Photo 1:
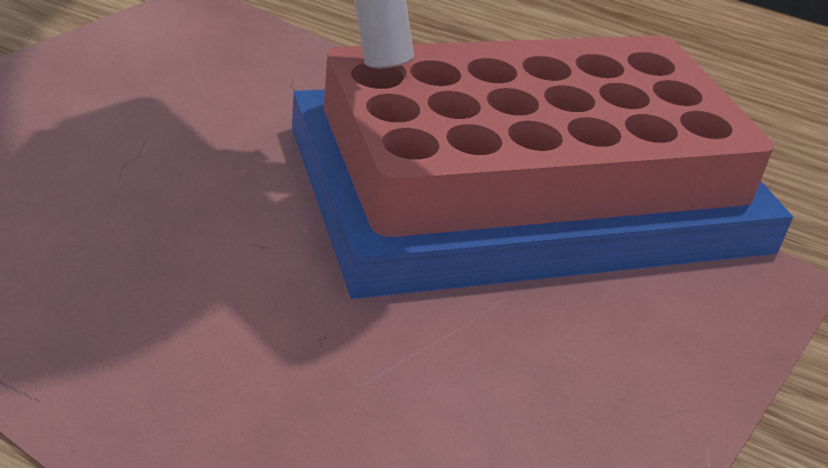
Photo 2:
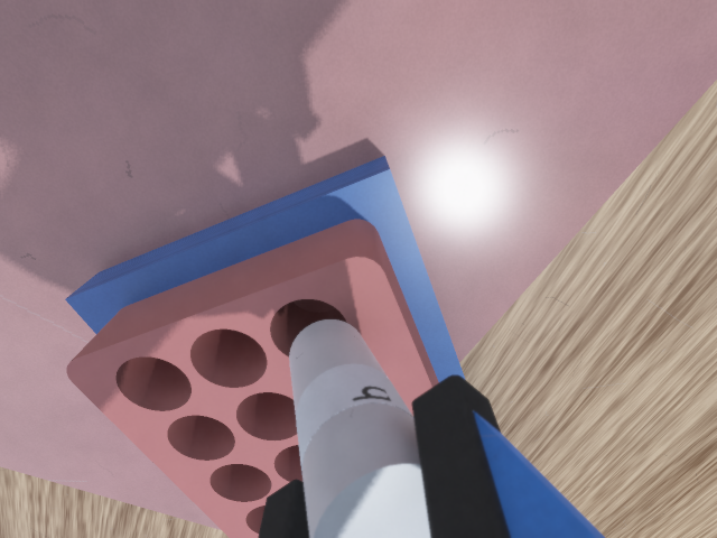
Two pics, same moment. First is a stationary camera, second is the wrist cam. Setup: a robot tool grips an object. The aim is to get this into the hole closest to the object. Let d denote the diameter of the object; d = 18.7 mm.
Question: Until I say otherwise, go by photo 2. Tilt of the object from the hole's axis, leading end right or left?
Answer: left
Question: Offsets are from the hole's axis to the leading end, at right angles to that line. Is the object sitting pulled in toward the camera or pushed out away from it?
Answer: Pushed out away from the camera, 3.1 mm.
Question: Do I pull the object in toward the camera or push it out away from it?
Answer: Pull it in toward the camera, 3.1 mm.
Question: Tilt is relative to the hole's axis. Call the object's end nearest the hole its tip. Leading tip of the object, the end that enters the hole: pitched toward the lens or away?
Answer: Away
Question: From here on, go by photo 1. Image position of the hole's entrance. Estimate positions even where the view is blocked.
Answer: [377, 75]
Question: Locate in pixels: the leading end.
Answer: [389, 61]
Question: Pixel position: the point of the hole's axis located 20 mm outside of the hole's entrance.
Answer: [382, 26]
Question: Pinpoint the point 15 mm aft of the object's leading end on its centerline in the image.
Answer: [383, 22]
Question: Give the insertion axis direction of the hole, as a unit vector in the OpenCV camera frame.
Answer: [-0.11, 0.78, 0.61]
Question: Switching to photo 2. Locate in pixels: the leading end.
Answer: [327, 354]
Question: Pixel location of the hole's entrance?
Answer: [309, 332]
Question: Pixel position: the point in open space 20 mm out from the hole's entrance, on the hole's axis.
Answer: [299, 392]
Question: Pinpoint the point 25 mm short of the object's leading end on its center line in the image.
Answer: [347, 410]
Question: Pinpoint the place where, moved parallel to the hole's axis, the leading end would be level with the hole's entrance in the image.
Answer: [328, 344]
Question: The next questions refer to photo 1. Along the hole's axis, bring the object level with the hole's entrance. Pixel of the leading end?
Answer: [388, 71]
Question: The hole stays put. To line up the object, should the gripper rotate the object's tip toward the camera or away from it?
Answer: Rotate the tip 14° away from the camera.
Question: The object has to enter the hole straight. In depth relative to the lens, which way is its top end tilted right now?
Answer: Away from the lens
